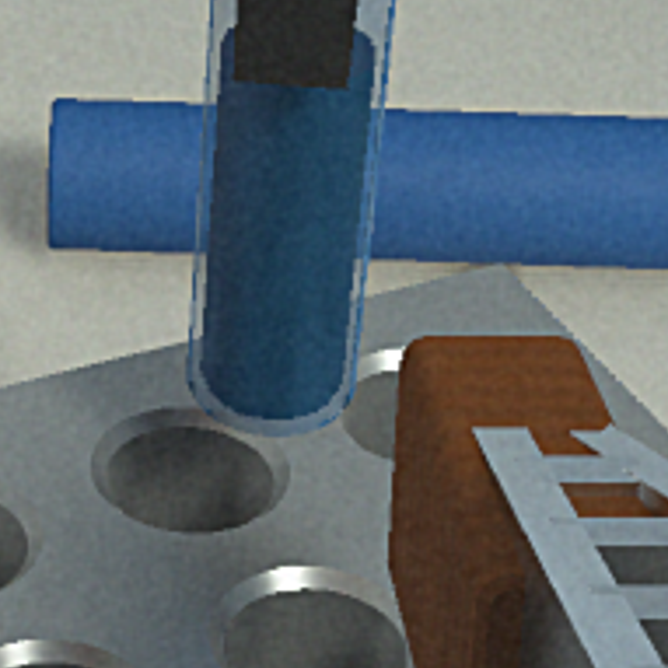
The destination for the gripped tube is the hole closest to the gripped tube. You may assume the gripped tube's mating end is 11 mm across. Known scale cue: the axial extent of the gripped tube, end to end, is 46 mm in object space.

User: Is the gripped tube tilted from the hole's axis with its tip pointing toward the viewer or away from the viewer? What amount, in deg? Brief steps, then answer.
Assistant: If it were straight, the gripped tube would be seen about 53° from end-on
It's seen about 55° from end-on
Its rear end leans 55 - 53 = 2° away from the viewer, so its tip points toward the viewer
So: 2 degrees toward
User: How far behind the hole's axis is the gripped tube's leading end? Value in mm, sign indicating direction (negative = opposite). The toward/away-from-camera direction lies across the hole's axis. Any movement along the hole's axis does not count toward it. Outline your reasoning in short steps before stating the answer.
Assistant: Tip at (269, 392), hole at (189, 468)
Gap along the axis ≈ 7.7 mm
Pushed straight in, it lands at (262, 483)
Its miss has a component of 9.5 px toward the viewer
Scale that way ≈ 9.35 px/mm
Offset = 9.5 / 9.35 = 1.0 mm
So: -1.0
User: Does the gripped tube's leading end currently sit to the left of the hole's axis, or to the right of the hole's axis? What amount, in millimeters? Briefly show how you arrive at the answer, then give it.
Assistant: Tip at (269, 392), hole at (189, 468)
Gap along the axis ≈ 7.7 mm
Pushed straight in, it lands at (262, 483)
Its miss has a component of 73.0 px to the right
Scale that way ≈ 14.82 px/mm
Offset = 73.0 / 14.82 = 4.9 mm
So: 4.9 mm right
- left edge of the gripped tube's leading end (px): (194, 386)
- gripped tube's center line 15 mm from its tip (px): (286, 196)
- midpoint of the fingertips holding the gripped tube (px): (297, 4)
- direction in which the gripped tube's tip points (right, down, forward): [-0.02, 0.84, 0.55]
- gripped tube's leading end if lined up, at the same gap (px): (195, 377)
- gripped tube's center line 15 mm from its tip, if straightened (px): (285, 201)
